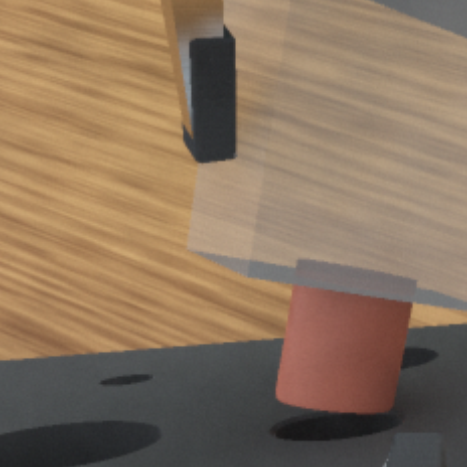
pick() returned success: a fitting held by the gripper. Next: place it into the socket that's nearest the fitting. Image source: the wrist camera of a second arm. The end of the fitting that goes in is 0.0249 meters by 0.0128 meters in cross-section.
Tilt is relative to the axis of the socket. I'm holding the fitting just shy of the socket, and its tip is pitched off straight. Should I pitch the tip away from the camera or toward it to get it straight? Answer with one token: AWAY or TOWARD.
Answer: AWAY

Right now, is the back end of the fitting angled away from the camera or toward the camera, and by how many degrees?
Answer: Away from the camera, 8 degrees

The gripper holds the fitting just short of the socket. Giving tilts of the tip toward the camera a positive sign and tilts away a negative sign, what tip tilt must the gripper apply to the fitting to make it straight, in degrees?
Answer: -8°

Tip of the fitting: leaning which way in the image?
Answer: Left
